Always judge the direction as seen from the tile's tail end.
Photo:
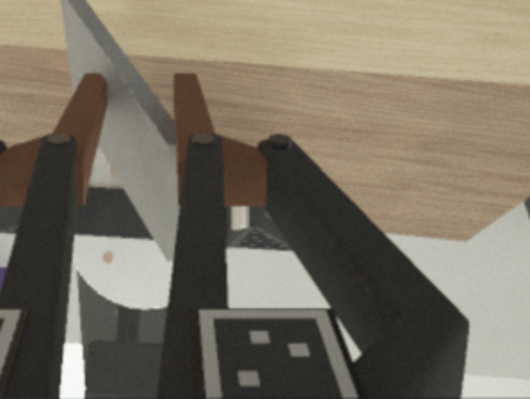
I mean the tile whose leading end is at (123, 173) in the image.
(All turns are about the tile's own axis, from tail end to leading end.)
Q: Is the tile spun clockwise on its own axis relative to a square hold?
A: no
